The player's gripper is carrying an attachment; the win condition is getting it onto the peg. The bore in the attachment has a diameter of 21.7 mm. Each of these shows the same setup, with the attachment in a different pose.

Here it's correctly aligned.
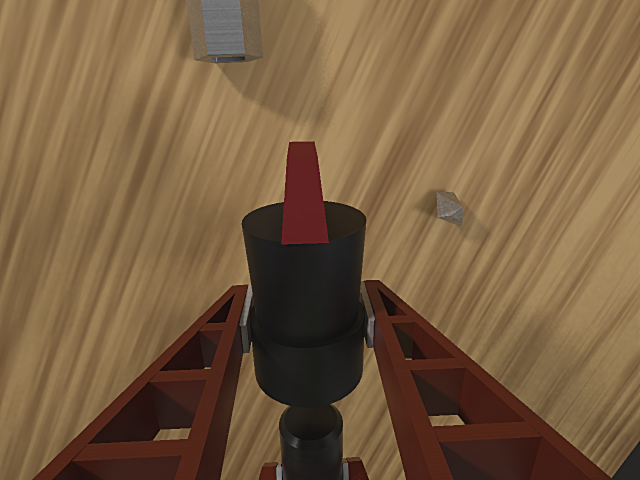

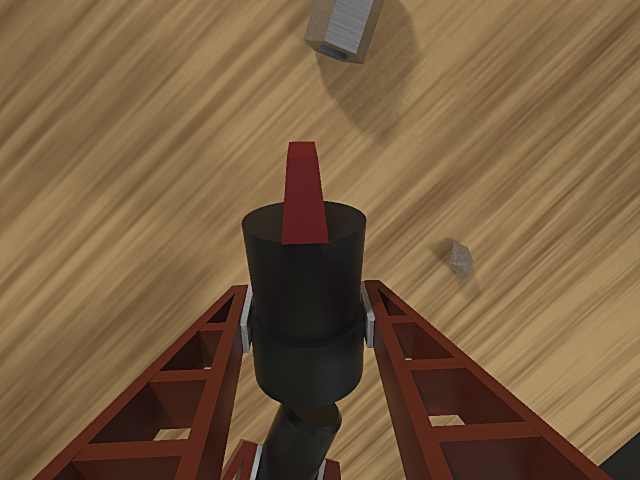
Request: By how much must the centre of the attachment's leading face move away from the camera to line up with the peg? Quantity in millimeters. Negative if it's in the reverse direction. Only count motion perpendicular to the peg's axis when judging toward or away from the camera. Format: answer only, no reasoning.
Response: 5.6
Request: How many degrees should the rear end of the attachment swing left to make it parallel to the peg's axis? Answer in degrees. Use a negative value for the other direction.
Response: -20
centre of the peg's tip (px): (314, 405)
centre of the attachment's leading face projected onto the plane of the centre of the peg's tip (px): (291, 406)
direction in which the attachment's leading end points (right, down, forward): [0.02, 0.92, 0.39]

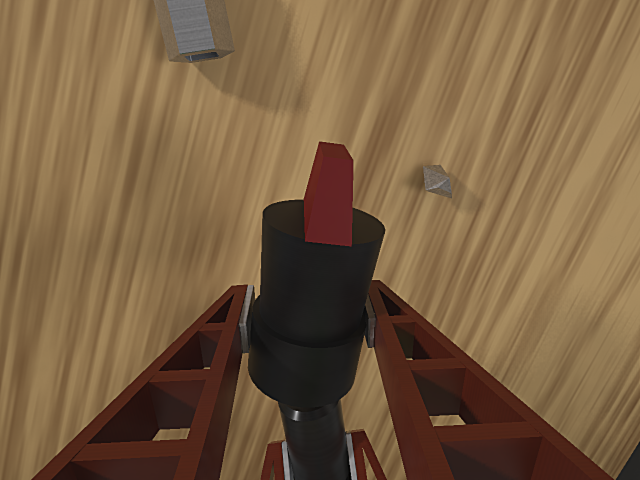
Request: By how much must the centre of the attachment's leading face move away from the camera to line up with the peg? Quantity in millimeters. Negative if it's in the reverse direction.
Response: 6.2
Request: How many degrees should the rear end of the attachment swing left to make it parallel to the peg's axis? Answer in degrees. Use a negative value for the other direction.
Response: 15
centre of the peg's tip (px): (308, 391)
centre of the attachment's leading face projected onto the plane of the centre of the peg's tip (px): (308, 405)
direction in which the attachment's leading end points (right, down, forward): [-0.14, 0.92, 0.38]

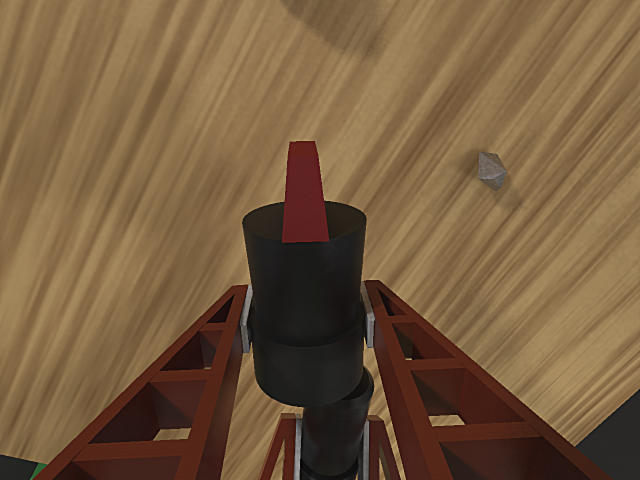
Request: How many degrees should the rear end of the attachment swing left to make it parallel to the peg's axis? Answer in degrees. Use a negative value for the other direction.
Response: -8
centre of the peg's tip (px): (341, 376)
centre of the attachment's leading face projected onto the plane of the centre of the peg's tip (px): (308, 373)
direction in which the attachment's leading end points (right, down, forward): [0.01, 0.92, 0.38]

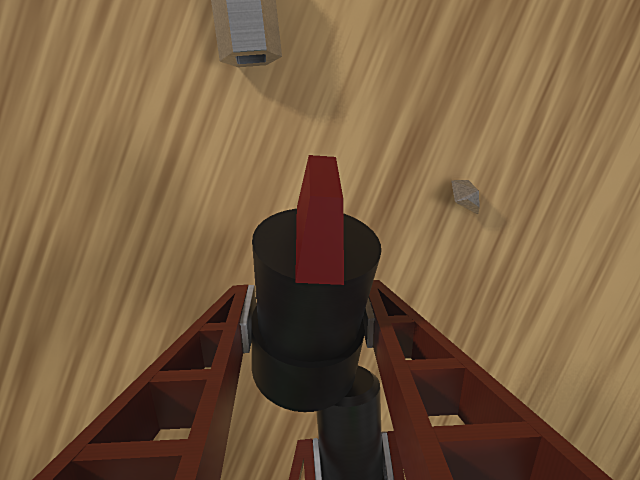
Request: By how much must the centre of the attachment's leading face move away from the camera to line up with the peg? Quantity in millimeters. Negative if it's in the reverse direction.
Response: -0.6
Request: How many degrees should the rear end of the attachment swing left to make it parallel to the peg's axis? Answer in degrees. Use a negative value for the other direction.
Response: 8
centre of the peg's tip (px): (346, 379)
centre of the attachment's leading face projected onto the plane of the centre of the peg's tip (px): (305, 381)
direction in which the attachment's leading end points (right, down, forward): [-0.09, 0.82, 0.57]

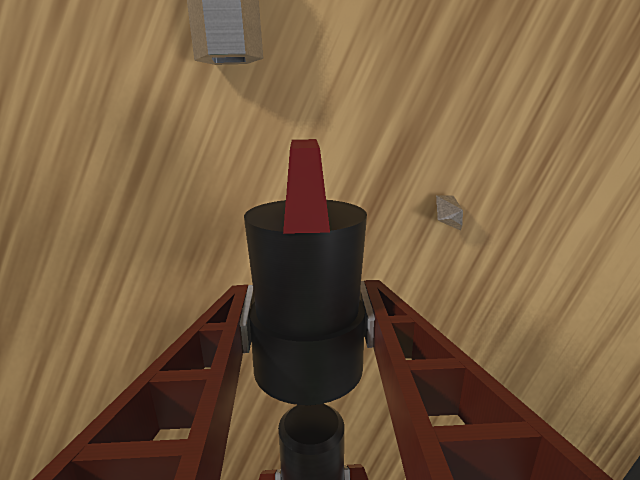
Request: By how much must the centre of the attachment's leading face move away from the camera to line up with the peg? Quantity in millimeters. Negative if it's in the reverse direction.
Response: -2.0
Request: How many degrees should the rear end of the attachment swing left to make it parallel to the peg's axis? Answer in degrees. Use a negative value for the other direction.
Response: 0
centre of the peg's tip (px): (311, 421)
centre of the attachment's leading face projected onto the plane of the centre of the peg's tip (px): (309, 417)
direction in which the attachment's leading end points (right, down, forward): [0.01, 0.94, 0.33]

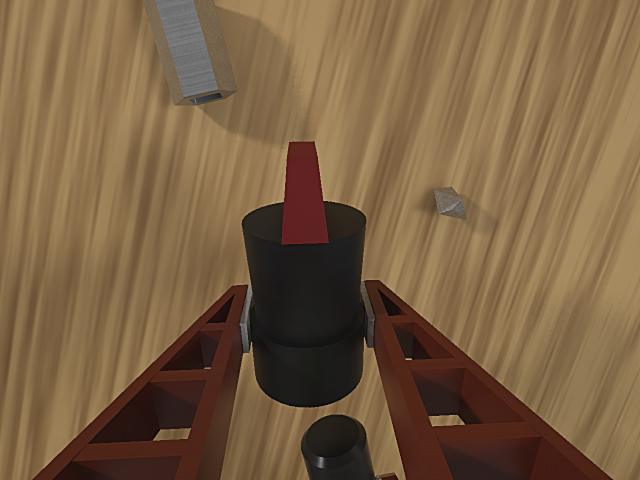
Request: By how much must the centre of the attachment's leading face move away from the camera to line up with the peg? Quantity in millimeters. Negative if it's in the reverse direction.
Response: -4.5
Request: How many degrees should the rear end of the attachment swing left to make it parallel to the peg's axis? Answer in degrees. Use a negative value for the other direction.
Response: 9
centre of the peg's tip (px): (332, 434)
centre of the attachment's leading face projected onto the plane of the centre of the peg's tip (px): (323, 426)
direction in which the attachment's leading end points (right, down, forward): [0.02, 0.92, 0.39]
